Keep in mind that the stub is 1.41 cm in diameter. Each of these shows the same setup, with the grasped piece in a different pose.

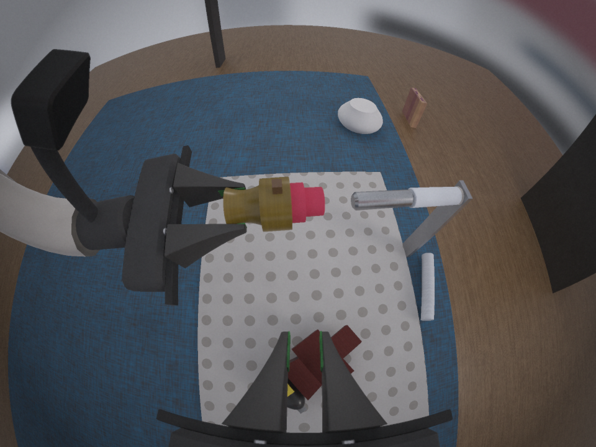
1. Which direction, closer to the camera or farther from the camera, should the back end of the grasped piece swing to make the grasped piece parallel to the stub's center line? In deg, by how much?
1 degree closer

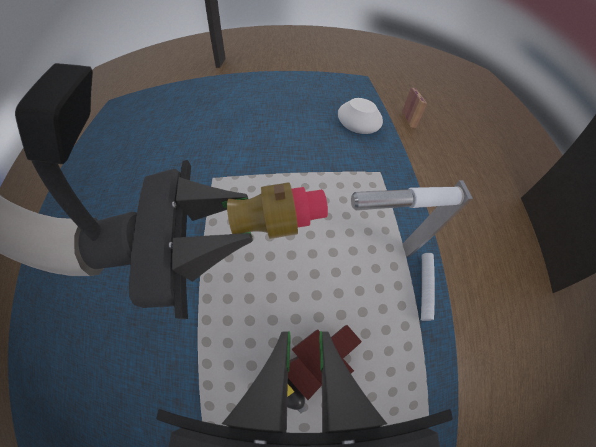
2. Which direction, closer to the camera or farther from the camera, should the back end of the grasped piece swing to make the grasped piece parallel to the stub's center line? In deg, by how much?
0 degrees

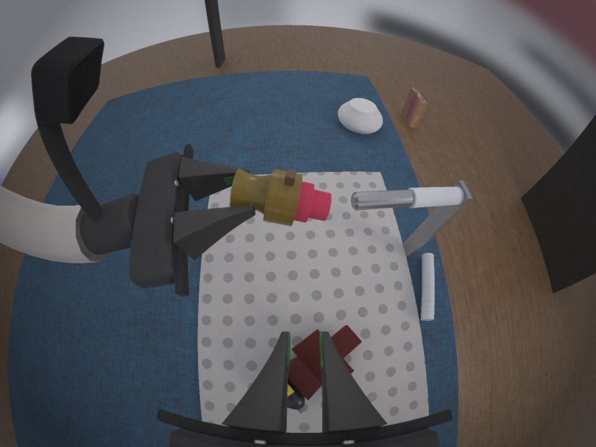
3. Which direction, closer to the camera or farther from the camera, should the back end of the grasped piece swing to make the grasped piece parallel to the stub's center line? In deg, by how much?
0 degrees

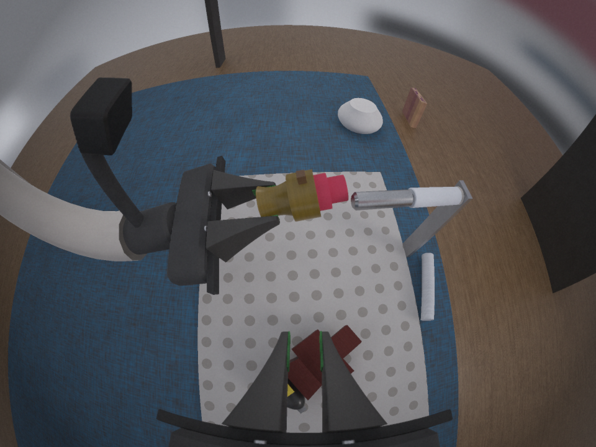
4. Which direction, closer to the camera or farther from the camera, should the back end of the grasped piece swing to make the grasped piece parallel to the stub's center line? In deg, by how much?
10 degrees closer
